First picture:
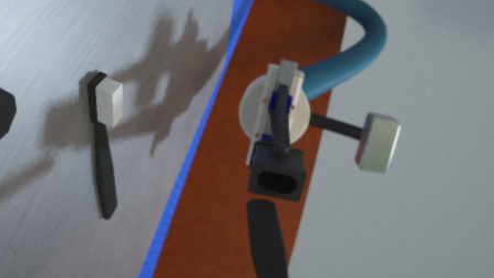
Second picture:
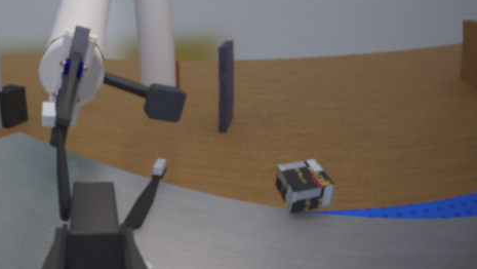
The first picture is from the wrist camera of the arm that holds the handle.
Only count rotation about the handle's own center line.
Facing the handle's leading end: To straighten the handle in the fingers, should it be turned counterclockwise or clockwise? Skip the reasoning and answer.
clockwise

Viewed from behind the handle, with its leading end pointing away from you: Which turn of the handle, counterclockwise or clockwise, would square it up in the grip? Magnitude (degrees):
counterclockwise, 9°

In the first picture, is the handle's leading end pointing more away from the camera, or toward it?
away
